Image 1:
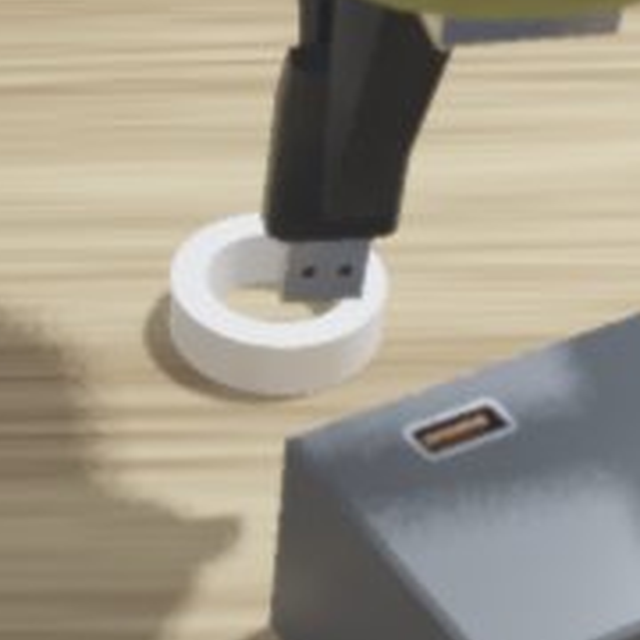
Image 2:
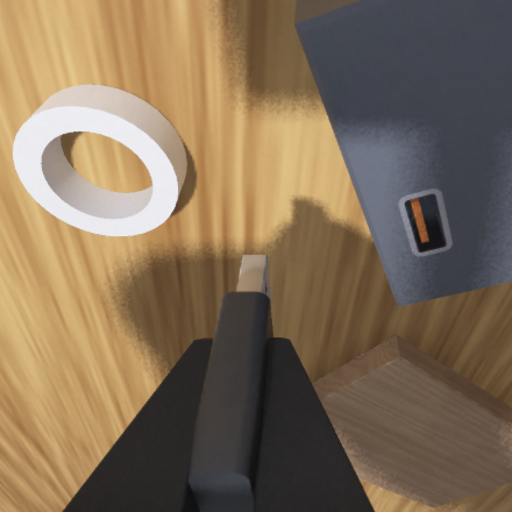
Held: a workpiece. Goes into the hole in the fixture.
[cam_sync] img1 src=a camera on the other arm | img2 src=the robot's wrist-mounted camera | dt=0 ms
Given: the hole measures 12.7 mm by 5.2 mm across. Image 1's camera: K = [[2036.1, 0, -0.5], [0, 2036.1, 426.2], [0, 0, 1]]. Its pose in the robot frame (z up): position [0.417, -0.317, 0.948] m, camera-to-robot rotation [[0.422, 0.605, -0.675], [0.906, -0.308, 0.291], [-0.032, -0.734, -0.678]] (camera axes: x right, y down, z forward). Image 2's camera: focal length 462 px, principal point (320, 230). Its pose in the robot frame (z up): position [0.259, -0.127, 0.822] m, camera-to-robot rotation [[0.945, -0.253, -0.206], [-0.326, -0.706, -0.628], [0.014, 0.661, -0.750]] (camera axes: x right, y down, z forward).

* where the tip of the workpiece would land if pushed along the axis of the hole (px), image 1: (318, 295)
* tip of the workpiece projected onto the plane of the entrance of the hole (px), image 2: (257, 275)

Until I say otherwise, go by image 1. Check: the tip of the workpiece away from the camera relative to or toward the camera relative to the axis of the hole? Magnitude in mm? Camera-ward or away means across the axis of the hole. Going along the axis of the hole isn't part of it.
away, 24.7 mm
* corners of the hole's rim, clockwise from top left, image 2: (403, 201), (435, 192), (447, 246), (418, 253)
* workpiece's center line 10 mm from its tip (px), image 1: (326, 237)
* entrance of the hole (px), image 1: (460, 429)
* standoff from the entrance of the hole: 0.4 mm
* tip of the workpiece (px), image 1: (318, 293)
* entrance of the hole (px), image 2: (426, 224)
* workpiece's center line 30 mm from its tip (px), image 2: (236, 430)

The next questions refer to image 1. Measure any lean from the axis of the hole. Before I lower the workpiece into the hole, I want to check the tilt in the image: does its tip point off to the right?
No

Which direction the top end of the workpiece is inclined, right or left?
It is inclined to the right.

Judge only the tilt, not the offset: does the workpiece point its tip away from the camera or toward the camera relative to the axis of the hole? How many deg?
toward, 1°
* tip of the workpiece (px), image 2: (257, 277)
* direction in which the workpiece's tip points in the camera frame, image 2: [-0.01, -0.63, 0.78]
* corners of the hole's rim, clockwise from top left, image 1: (408, 431), (488, 402), (511, 426), (430, 456)

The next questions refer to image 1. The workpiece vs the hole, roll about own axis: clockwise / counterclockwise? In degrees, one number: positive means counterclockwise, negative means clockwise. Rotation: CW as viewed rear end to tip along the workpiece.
-19

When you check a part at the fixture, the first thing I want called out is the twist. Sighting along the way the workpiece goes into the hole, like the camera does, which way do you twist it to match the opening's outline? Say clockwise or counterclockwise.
counterclockwise
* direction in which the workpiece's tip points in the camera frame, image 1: [-0.01, 0.74, 0.67]
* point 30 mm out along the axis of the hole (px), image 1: (489, 250)
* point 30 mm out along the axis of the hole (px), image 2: (471, 382)

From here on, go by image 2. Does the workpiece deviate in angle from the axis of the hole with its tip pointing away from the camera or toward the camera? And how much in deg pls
away, 2°

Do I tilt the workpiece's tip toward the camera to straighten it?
Yes.

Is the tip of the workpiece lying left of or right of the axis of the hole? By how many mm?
left, 31.0 mm
